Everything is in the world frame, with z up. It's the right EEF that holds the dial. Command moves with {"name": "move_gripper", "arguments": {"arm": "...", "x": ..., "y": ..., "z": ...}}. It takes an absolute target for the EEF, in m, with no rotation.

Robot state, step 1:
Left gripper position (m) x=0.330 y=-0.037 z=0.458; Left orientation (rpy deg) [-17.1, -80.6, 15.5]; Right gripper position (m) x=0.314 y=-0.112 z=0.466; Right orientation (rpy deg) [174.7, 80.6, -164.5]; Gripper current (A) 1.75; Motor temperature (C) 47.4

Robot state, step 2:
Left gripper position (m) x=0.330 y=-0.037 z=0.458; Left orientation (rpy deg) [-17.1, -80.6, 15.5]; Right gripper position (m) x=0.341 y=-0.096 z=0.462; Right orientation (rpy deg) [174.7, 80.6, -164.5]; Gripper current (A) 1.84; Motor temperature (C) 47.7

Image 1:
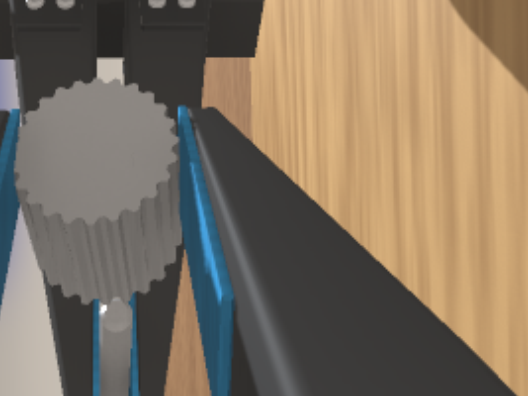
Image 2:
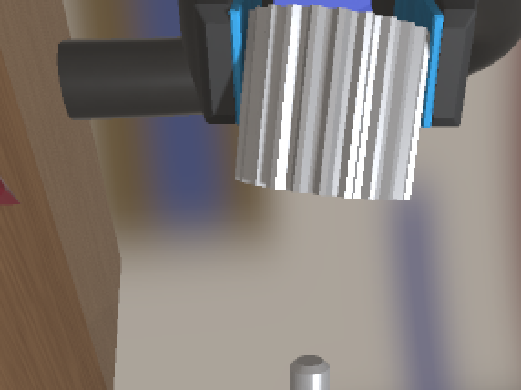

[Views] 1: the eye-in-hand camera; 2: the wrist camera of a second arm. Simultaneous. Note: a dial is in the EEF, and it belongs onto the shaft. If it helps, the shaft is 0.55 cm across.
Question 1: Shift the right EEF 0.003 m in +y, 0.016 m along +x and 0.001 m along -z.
{"name": "move_gripper", "arguments": {"arm": "right", "x": 0.357, "y": -0.093, "z": 0.461}}
